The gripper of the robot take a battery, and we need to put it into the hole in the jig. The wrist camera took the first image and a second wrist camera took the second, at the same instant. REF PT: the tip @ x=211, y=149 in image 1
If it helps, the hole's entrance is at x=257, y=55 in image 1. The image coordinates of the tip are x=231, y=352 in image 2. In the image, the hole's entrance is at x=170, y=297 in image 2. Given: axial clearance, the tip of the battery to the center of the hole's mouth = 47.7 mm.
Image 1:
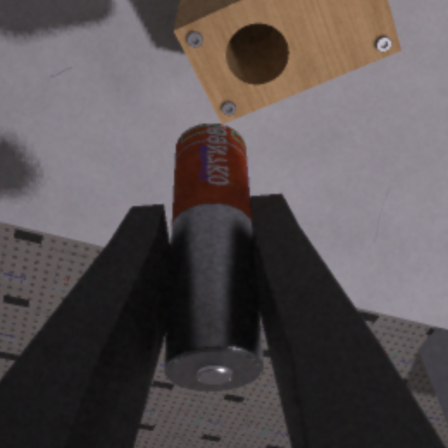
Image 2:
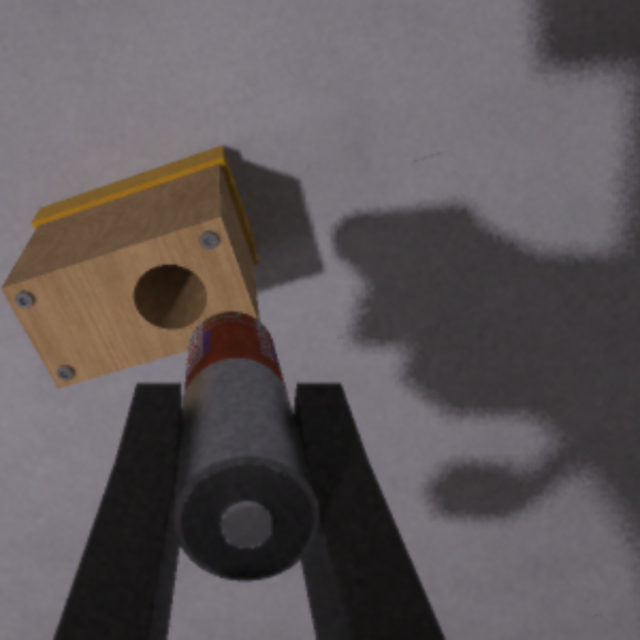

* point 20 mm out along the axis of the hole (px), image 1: x=261, y=76
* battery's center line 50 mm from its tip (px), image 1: x=213, y=291
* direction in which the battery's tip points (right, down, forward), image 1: [-0.05, -0.73, 0.68]
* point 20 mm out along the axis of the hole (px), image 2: x=166, y=330
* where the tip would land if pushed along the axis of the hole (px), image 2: x=227, y=267
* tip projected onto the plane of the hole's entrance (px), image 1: x=211, y=86
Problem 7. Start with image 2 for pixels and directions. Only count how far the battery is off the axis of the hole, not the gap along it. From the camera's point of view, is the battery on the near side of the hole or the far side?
The near side.
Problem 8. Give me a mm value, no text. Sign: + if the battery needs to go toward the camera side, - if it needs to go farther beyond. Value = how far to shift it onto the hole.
-11.2
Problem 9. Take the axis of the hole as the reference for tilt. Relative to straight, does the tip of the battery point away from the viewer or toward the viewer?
away
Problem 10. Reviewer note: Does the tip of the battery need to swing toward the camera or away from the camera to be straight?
The tip needs to swing 12° toward the camera.
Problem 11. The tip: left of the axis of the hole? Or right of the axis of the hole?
right
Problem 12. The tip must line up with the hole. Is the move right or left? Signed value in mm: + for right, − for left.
-17.1
